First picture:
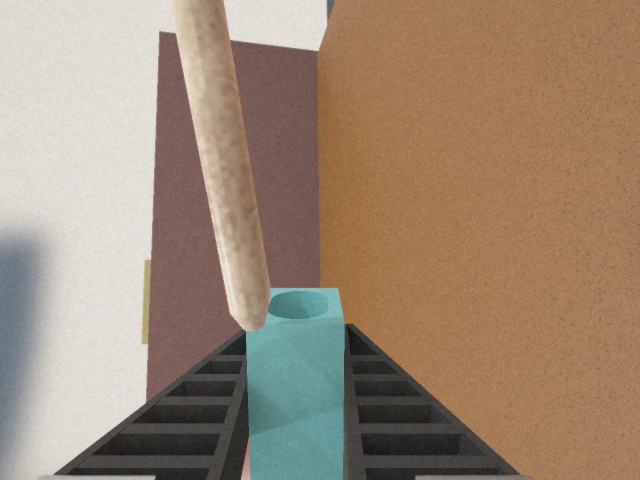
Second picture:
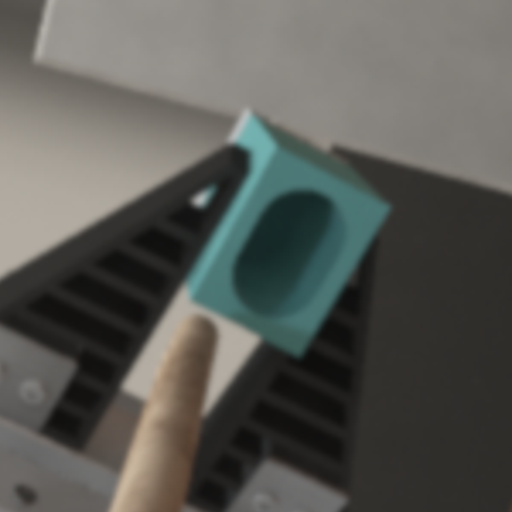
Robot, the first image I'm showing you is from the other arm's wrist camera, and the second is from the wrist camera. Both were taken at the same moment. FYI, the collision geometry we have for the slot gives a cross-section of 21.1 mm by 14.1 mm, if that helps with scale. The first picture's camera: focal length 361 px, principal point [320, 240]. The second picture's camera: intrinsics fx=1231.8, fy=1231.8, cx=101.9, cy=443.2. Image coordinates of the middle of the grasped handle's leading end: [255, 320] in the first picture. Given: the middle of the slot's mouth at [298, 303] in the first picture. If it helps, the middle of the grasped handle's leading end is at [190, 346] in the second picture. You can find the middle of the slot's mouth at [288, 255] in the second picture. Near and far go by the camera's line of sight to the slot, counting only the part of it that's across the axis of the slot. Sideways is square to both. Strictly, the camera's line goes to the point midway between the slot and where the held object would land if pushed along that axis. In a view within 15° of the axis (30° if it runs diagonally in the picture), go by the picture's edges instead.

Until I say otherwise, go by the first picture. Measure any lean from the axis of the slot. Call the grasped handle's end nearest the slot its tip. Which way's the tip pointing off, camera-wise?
Away from the camera.
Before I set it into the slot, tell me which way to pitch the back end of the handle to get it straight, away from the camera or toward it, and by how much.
Away from the camera by 4.6°
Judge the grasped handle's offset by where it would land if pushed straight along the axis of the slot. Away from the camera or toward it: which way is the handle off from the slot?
toward
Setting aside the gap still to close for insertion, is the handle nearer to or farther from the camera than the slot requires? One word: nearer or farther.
nearer
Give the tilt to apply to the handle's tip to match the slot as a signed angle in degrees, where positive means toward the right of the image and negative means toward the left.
-7.5°
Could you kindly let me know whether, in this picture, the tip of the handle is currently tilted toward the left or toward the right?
The tip is tilted toward the right.
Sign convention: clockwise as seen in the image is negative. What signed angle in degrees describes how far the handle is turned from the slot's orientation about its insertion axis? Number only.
4.2
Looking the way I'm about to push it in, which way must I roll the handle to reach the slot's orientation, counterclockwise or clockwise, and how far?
Clockwise, 4.2°.
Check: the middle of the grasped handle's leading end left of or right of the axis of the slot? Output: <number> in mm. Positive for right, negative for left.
-9
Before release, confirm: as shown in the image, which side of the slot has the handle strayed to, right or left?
Left
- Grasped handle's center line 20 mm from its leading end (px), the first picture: [236, 214]
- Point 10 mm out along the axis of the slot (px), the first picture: [298, 262]
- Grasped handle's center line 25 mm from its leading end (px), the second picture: [173, 406]
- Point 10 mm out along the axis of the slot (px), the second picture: [297, 271]
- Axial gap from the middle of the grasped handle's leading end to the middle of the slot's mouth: 3 mm
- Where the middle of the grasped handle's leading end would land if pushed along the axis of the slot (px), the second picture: [189, 340]
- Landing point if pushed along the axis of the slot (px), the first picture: [255, 335]
